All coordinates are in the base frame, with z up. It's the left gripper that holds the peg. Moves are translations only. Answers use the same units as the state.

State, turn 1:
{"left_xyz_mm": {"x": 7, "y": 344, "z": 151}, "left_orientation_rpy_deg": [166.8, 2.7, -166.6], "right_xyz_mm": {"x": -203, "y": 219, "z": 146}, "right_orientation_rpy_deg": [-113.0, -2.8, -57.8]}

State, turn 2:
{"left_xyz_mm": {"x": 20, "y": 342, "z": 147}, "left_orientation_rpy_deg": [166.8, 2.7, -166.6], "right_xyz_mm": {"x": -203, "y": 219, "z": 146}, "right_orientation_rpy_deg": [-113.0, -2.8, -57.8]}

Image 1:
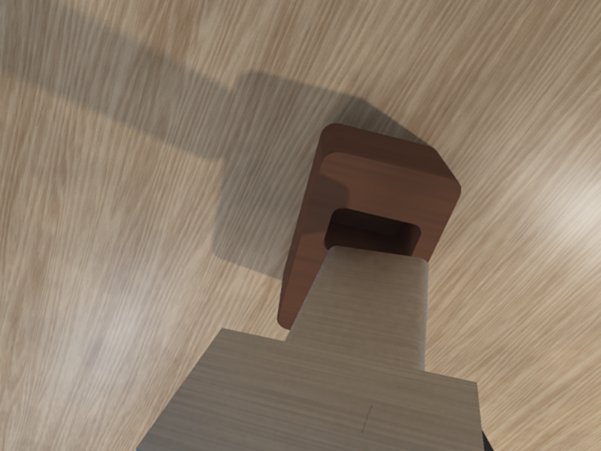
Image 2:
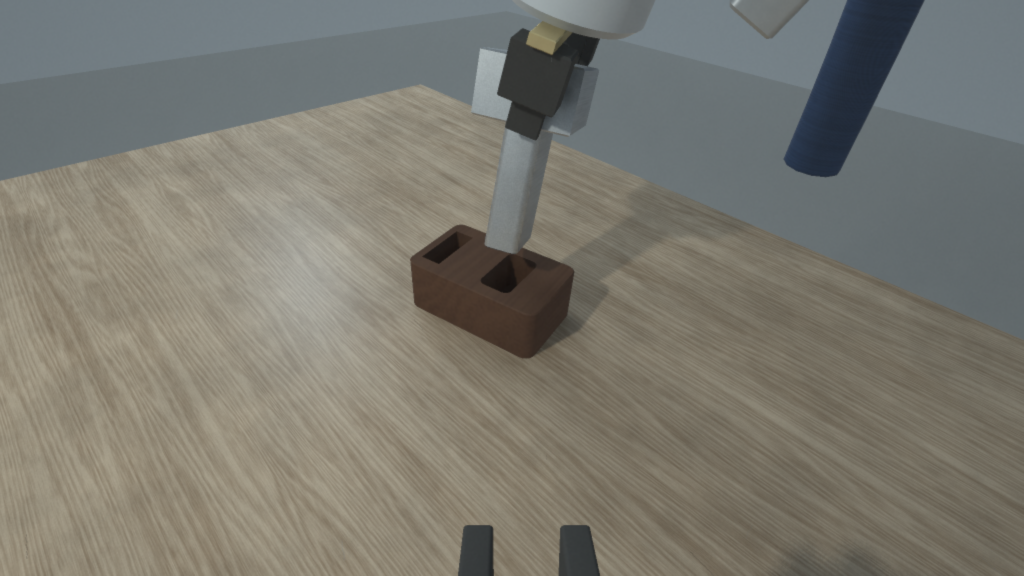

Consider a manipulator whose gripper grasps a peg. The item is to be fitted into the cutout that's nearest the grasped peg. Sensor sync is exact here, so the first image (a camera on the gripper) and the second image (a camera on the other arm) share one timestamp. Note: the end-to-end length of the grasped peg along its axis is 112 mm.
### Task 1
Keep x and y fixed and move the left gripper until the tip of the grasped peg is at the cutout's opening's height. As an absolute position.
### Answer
{"x": 20, "y": 342, "z": 122}
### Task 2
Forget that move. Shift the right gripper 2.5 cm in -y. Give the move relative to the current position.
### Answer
{"x": 0, "y": -25, "z": 0}
